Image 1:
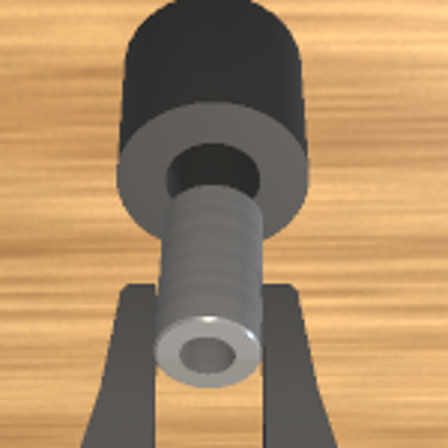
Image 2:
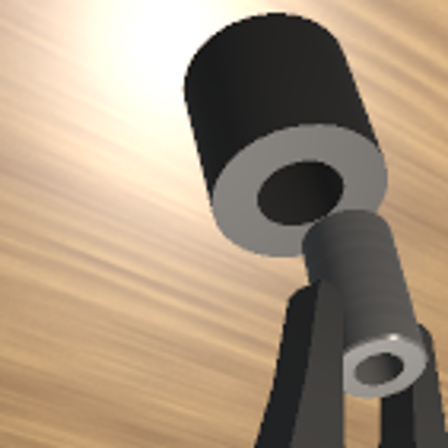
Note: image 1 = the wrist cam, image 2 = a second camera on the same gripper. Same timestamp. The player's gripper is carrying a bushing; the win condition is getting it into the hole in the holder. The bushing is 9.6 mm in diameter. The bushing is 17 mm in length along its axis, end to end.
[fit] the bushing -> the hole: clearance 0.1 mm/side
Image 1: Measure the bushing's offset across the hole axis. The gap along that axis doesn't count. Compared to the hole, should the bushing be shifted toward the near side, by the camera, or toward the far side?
Toward the far side, 3.8 mm.
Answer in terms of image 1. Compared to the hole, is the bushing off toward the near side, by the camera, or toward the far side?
Toward the near side, 3.8 mm.
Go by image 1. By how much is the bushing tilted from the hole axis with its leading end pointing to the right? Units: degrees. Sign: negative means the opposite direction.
+2
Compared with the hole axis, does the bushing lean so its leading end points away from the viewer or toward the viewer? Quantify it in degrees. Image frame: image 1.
Toward, 2°
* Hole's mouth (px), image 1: [212, 180]
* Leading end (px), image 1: [213, 222]
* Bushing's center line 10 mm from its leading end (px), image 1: [209, 297]
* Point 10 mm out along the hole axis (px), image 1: [213, 245]
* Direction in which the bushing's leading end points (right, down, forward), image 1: [0.03, -0.72, 0.69]
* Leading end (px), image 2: [346, 242]
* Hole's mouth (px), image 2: [300, 194]
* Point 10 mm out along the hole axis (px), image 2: [320, 258]
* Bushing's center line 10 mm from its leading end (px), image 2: [365, 314]
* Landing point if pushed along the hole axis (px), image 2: [323, 171]
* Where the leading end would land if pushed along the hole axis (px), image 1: [213, 151]
